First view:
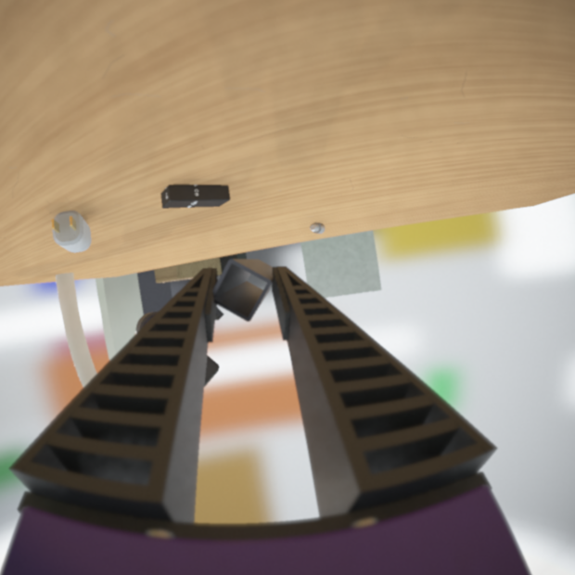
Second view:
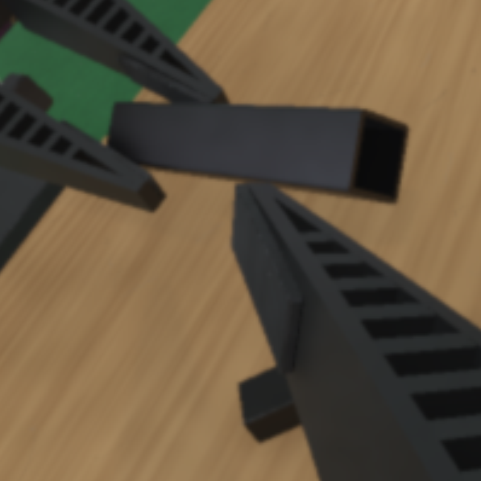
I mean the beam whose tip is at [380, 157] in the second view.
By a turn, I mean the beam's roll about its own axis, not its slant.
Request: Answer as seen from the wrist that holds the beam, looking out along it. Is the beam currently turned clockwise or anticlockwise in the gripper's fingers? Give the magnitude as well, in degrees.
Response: clockwise, 29°

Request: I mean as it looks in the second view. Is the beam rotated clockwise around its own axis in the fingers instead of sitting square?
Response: no

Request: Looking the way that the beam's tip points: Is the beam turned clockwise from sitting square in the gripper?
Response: yes

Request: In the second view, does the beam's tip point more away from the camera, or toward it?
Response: toward

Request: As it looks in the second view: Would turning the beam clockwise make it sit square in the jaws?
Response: yes
